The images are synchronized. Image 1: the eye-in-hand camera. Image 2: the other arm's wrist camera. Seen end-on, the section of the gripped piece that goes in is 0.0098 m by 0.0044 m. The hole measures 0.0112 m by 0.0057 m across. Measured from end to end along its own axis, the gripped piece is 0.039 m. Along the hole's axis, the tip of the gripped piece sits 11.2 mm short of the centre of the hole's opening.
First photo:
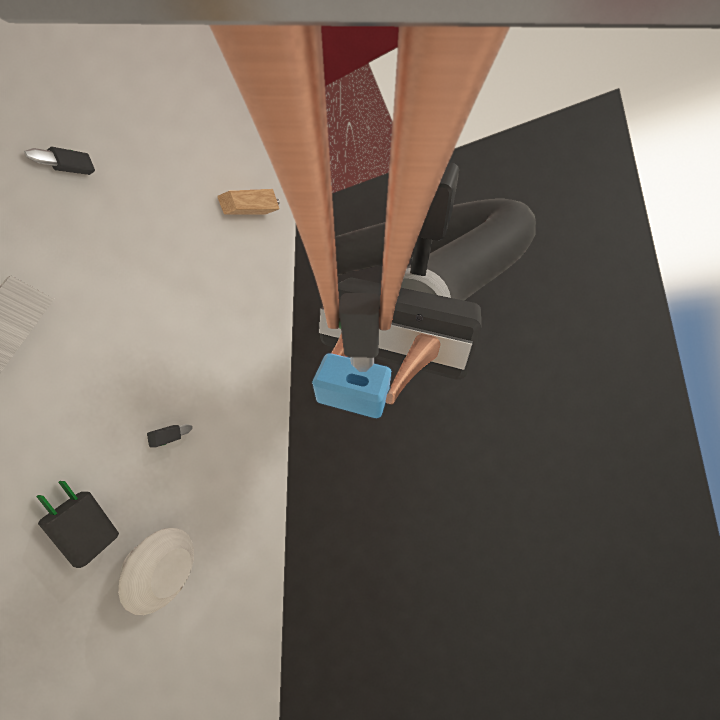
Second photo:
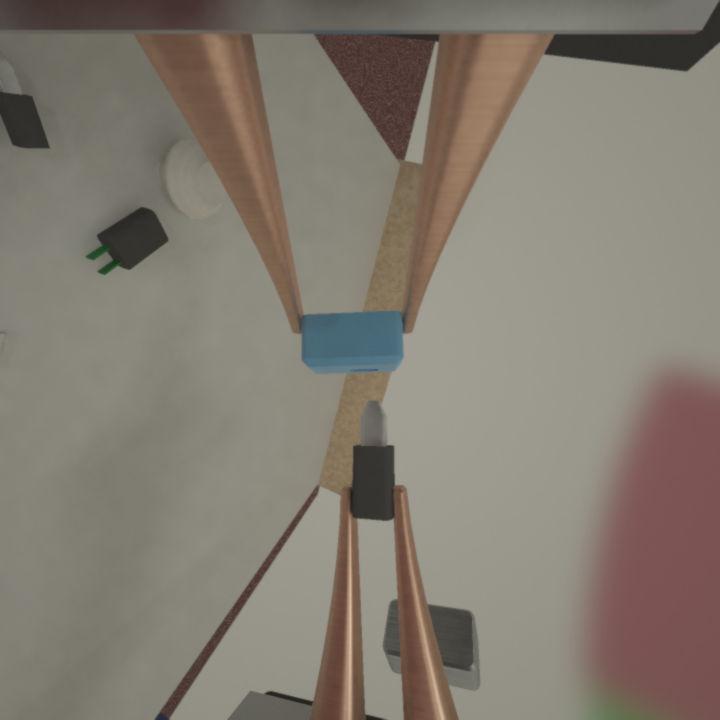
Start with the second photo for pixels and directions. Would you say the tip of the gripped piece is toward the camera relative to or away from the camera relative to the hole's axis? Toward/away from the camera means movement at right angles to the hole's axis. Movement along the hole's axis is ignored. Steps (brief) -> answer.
The second photo: tip at [373, 400], hole at [363, 370]
The first photo: tip at [362, 370], hole at [357, 379]
Let g be the gap along the axis, d the offset away from the second photo's camera, and s the offset to the right in the second photo
s ≈ 3.2 mm
In the second photo it looks 11.3 mm out along the axis: 0.99 g + 0.16 d = 11.3
In the first photo it looks 4.1 mm out along the axis: 0.56 g - 0.78 d - 0.28 s = 4.1
Solving: g = 11.2 mm, d = 1.6 mm
Answer: away
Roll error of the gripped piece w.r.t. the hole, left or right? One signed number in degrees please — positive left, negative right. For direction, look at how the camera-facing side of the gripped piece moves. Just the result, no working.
+13
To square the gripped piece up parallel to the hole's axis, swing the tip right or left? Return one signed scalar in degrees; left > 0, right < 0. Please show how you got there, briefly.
Tip at [373, 400]
30 mm back along its center line: [374, 486]
If it were straight, that would be at [376, 486]
The difference has a component of 2.4 px left
At about 2.86 px/mm, that's 2.4 / 2.86 = 0.8 mm
Its back end leans asin(0.8 / 30) = 2° that way, so its tip points right
Answer: +2
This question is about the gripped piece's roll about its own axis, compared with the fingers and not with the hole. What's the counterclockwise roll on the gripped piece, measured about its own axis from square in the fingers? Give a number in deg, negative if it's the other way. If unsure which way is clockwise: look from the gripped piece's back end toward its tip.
-2
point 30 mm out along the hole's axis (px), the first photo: [356, 338]
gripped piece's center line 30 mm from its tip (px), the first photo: [360, 322]
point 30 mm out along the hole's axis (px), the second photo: [366, 454]
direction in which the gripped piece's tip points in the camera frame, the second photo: [0.00, -0.98, 0.19]
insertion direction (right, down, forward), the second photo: [-0.03, -0.98, 0.19]
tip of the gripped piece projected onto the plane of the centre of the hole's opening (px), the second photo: [372, 370]
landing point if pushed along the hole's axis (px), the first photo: [362, 384]
